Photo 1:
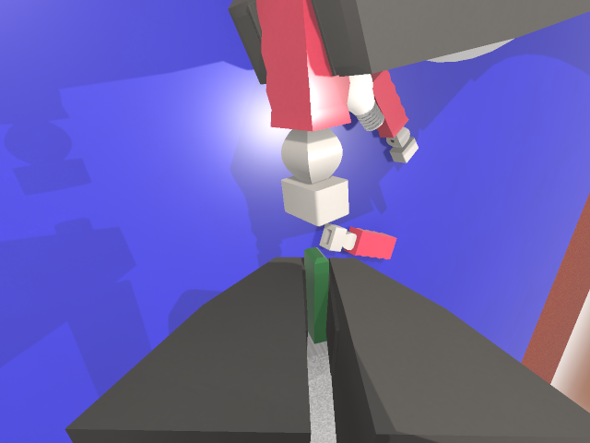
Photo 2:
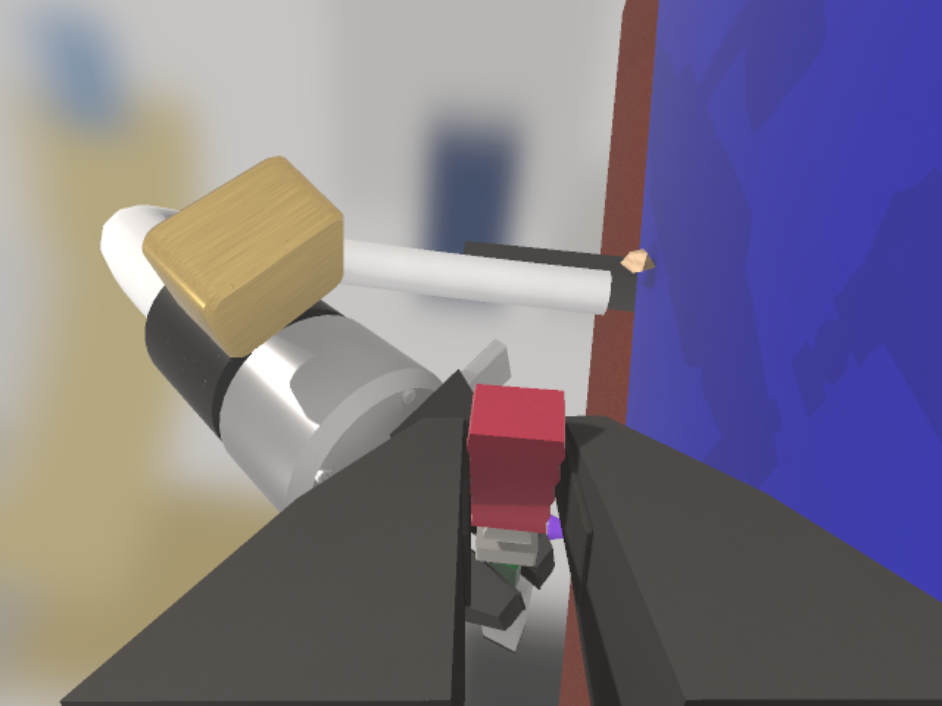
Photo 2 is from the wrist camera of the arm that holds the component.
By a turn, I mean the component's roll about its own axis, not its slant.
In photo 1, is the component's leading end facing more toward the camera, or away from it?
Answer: away
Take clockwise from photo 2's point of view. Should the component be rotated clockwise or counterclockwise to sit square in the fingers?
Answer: counterclockwise
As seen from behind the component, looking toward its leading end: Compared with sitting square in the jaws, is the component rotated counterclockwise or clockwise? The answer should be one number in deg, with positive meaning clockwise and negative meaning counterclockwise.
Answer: +7
